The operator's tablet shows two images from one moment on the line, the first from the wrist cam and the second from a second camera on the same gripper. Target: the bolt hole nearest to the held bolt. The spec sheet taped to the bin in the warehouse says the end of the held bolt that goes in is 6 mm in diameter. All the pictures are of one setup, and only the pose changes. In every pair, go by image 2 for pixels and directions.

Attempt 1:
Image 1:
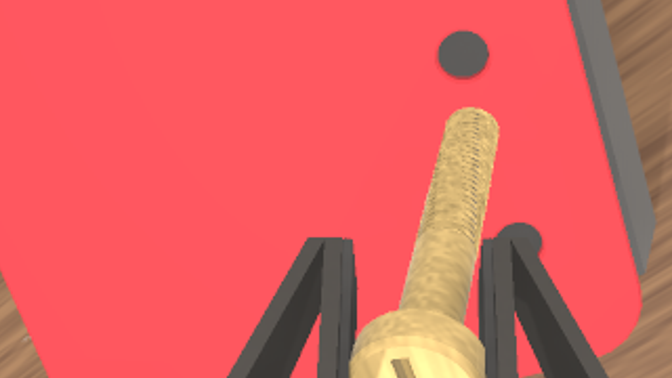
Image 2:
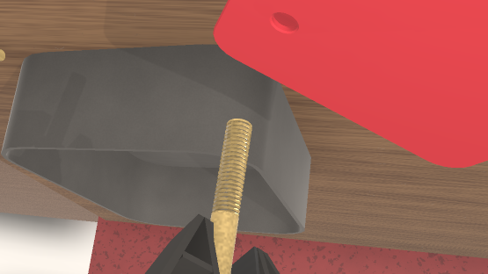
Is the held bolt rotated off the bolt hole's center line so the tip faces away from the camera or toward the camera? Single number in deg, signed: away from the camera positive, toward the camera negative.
7
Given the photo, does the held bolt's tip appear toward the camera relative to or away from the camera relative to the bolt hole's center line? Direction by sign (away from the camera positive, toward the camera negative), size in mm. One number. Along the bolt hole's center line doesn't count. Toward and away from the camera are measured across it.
0.0
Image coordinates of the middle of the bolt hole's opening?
(284, 23)

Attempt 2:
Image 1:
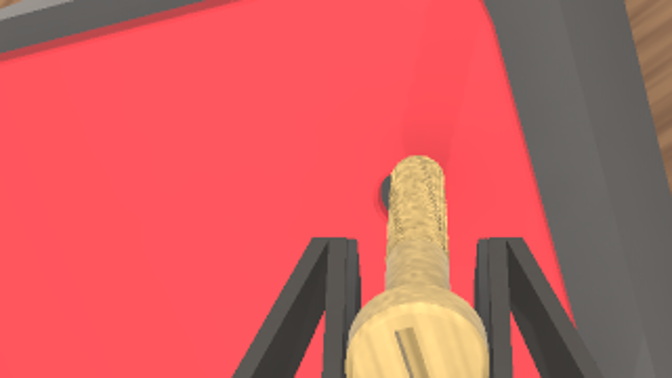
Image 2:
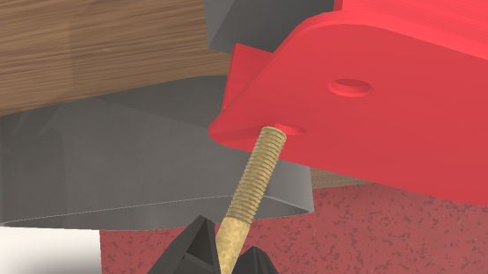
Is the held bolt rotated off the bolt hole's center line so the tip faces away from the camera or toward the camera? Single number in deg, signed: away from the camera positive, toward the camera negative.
8
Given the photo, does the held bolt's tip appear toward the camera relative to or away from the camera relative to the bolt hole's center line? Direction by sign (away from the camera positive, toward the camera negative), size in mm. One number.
1.5
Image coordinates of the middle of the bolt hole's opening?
(288, 129)

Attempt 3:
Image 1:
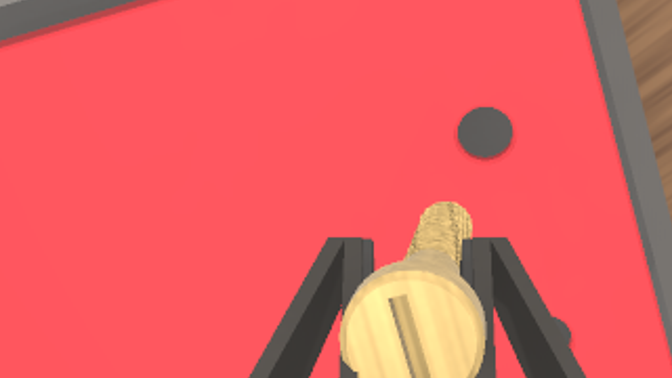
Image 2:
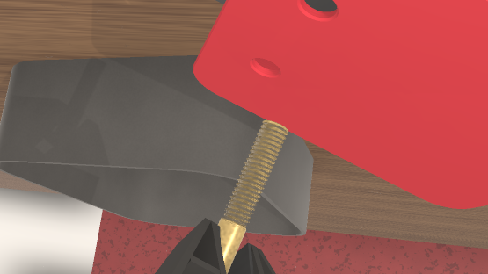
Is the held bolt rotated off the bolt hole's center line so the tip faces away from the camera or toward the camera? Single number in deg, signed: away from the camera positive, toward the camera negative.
-9
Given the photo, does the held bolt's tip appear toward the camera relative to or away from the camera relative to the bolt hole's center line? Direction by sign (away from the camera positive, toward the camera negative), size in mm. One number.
-3.9
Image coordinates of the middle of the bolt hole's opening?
(265, 68)

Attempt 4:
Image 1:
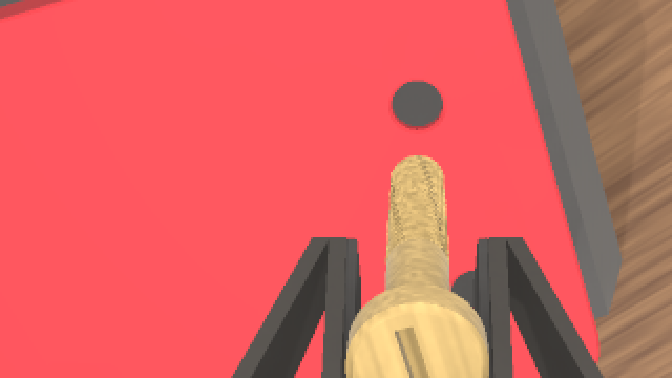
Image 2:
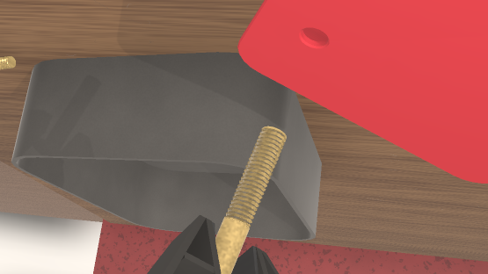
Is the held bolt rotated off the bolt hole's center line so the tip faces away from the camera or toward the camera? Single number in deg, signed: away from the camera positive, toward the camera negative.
0
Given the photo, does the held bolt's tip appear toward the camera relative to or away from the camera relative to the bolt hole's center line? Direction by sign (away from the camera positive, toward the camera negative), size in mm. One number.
0.0
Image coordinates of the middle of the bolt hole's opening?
(313, 38)

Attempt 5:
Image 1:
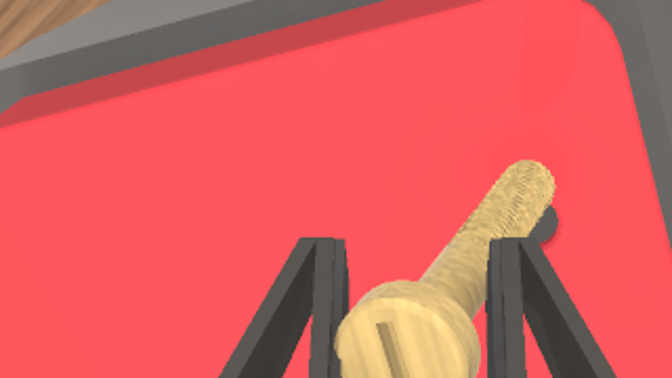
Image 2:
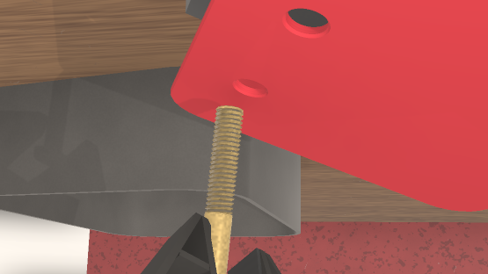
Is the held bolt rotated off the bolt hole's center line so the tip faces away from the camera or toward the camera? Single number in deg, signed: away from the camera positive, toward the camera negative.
-5
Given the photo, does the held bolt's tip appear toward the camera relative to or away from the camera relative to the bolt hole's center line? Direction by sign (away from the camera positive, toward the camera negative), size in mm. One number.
5.5
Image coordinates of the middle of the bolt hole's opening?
(250, 88)
